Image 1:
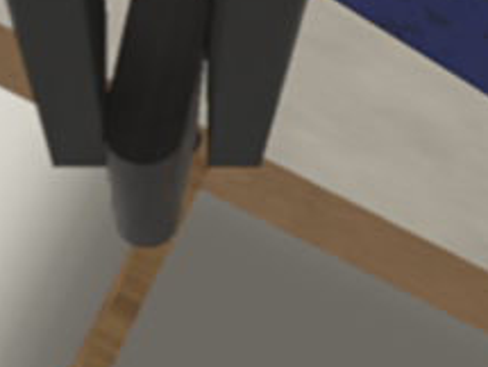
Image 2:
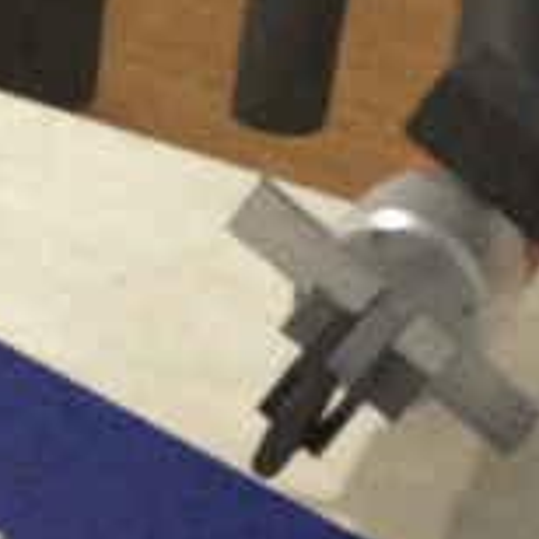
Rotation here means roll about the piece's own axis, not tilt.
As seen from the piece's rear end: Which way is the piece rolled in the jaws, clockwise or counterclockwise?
Clockwise

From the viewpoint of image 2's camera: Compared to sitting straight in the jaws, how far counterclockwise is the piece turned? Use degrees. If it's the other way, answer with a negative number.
11
